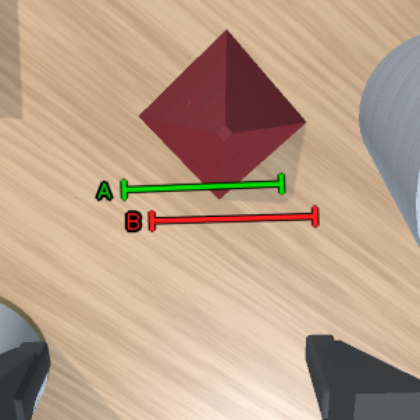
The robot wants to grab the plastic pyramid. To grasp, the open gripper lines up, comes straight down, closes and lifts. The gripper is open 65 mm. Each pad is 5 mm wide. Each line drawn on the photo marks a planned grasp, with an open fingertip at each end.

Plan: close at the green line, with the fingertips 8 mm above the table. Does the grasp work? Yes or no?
No
